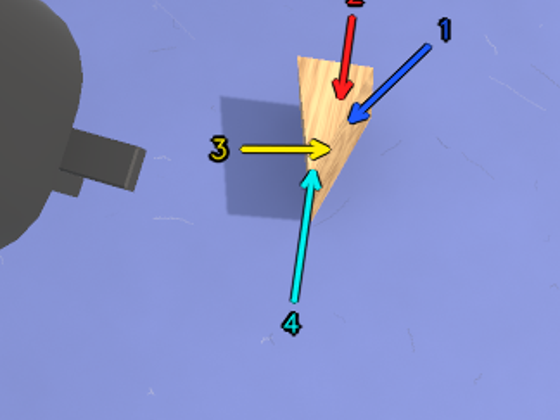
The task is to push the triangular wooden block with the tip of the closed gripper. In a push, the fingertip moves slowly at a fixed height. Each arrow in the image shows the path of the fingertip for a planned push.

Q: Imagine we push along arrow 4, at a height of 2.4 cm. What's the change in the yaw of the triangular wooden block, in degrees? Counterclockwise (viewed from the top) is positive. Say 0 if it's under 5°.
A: 0
